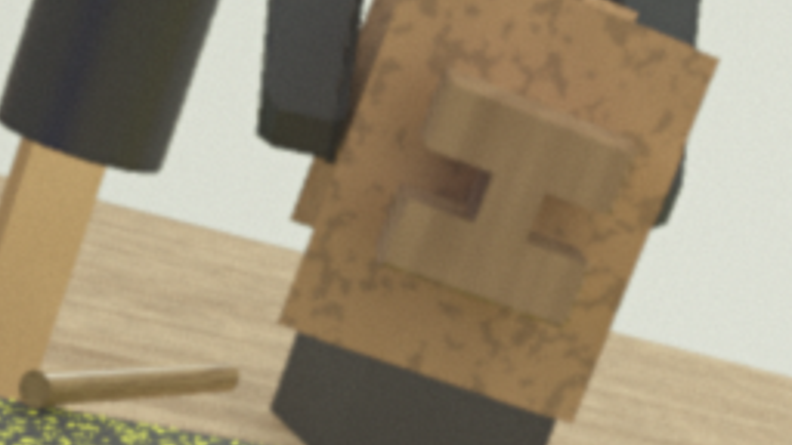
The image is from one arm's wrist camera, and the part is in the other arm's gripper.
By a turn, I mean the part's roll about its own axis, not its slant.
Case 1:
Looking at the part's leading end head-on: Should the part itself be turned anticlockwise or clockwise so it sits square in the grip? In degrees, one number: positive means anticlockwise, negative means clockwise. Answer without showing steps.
+9
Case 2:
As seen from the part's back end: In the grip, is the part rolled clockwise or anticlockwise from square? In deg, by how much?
9° anticlockwise
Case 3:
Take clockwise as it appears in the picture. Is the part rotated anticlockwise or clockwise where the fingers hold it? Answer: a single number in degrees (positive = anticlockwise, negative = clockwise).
-9
